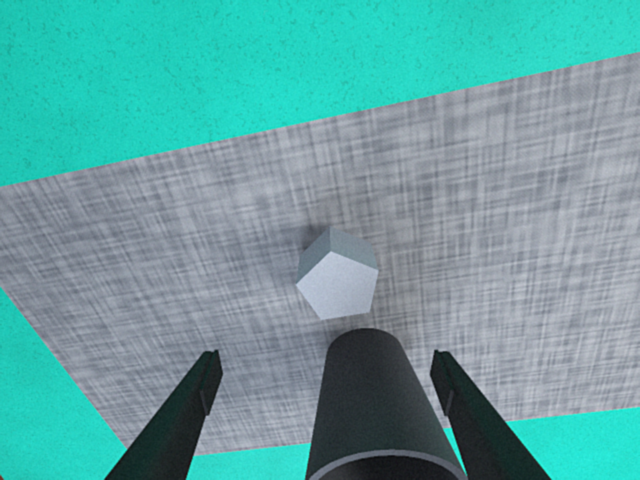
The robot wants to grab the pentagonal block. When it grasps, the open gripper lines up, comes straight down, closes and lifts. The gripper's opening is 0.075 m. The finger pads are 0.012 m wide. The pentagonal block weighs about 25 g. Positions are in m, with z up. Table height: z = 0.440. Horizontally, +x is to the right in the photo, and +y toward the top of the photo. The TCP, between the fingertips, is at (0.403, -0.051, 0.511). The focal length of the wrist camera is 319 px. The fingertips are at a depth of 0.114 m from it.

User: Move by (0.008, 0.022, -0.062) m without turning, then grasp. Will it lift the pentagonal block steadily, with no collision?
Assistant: No.

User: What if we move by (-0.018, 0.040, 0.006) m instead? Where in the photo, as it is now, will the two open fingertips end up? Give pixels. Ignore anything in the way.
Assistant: (132, 275) and (396, 274)

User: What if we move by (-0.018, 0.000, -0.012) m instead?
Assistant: (183, 336) and (375, 336)

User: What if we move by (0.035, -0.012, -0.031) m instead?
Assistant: (319, 327) and (483, 326)

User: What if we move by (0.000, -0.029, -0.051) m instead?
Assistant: (255, 326) and (394, 326)

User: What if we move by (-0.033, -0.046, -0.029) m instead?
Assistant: (186, 381) and (334, 381)

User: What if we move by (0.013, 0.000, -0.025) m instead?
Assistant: (269, 315) and (445, 315)

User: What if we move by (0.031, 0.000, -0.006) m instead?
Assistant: (307, 350) and (510, 350)

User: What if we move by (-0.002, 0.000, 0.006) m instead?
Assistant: (209, 376) and (430, 376)
